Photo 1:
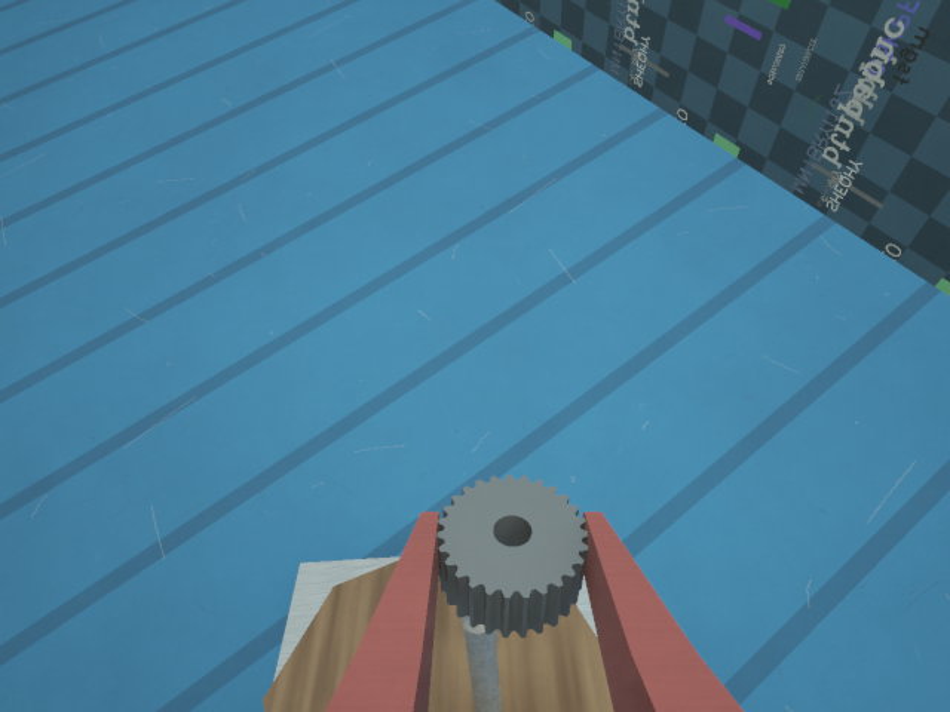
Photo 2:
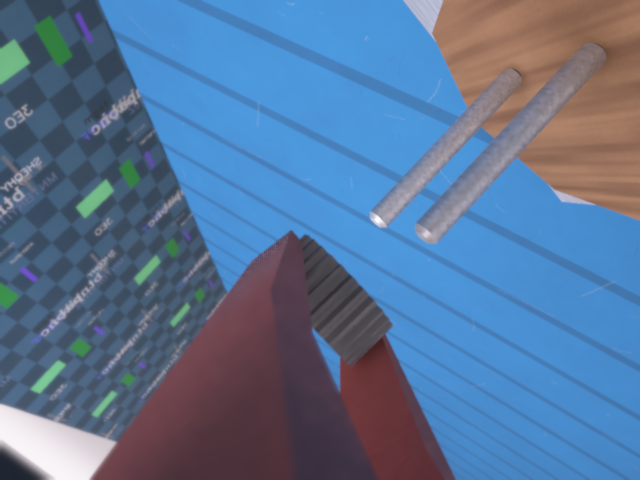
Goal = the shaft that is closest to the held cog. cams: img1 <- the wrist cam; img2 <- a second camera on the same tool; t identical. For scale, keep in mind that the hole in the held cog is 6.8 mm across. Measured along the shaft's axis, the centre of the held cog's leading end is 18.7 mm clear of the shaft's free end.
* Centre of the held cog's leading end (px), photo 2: (347, 279)

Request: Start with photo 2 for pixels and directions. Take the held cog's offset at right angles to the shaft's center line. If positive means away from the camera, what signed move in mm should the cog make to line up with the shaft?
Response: +5.7 mm
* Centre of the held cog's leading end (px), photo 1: (510, 571)
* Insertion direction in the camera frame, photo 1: [0.07, 0.80, 0.60]
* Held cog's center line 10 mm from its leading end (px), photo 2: (313, 312)
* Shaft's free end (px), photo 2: (422, 237)
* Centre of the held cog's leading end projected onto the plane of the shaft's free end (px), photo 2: (407, 216)
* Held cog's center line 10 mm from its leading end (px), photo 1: (512, 537)
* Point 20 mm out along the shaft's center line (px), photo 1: (470, 555)
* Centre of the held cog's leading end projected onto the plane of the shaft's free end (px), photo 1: (513, 627)

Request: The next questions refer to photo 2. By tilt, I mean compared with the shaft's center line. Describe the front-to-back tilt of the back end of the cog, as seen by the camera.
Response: Leaning toward the camera

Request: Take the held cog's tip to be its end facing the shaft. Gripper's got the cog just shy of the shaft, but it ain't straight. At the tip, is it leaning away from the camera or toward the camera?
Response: Away
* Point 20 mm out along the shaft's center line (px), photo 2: (361, 302)
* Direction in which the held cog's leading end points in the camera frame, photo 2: [0.73, -0.68, 0.10]
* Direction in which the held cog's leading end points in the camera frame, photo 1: [0.00, 0.79, 0.61]

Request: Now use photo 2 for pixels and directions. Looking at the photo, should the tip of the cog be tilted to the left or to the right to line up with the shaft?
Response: To the left.

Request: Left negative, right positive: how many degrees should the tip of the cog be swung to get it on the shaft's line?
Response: -3°
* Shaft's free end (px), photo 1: (477, 615)

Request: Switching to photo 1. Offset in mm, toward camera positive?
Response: 3.3 mm

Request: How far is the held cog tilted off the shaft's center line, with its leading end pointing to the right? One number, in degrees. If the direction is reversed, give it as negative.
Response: -4

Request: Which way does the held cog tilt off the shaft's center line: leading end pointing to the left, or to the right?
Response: Left
